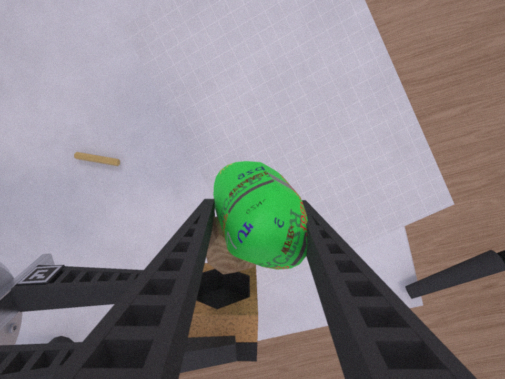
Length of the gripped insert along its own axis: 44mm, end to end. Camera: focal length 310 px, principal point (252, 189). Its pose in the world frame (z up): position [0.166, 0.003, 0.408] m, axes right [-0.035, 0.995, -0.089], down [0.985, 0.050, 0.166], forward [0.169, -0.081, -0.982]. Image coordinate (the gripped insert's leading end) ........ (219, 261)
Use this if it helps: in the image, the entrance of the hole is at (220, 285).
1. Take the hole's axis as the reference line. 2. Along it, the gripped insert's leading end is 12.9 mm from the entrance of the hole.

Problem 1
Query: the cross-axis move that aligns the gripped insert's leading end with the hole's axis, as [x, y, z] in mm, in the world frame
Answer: [-0.2, -0.2, -1.3]
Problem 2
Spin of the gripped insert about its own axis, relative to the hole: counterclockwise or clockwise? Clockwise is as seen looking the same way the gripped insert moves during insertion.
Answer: counterclockwise
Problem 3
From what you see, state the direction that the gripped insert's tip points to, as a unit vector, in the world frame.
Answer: [0.84, -0.53, -0.06]
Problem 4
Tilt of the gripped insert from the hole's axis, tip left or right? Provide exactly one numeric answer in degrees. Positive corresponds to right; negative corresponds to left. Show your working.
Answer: Tip at (219, 261)
30 mm back along its center line: (259, 206)
If it were straight, that would be at (218, 195)
The difference has a component of 41.0 px right
At about 2.53 px/mm, that's 41.0 / 2.53 = 16.2 mm
Its rear end leans asin(16.2 / 30) = 33° that way, so its tip points left
Answer: -33
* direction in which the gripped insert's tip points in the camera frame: [-0.56, 0.80, 0.24]
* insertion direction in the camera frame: [-0.02, 0.94, 0.33]
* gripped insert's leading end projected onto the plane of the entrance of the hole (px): (220, 287)
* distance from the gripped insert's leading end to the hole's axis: 1.4 mm
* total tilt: 33 deg
